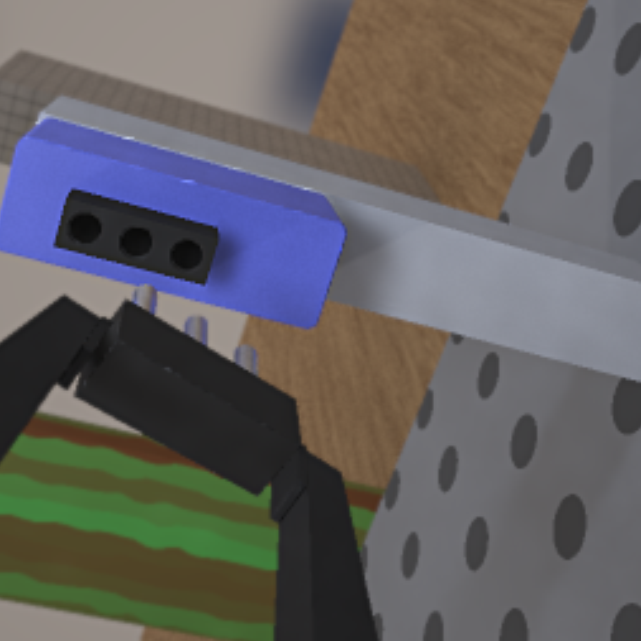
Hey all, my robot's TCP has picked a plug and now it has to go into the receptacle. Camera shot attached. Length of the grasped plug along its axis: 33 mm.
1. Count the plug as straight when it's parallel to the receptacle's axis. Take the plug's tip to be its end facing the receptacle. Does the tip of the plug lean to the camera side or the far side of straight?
It leans to the camera side, by 9°.

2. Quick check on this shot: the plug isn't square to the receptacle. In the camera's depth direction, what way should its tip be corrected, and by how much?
Away from the camera, 9°

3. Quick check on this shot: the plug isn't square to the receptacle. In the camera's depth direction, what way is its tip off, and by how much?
Toward the camera, 9°

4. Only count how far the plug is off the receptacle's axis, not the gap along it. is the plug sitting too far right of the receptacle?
yes

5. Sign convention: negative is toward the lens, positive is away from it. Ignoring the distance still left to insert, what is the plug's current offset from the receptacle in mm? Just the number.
6.9

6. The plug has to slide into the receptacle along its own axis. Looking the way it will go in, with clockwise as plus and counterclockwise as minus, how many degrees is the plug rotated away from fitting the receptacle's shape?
+19°

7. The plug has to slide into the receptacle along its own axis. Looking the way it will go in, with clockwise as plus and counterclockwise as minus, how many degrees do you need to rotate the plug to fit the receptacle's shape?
-19°
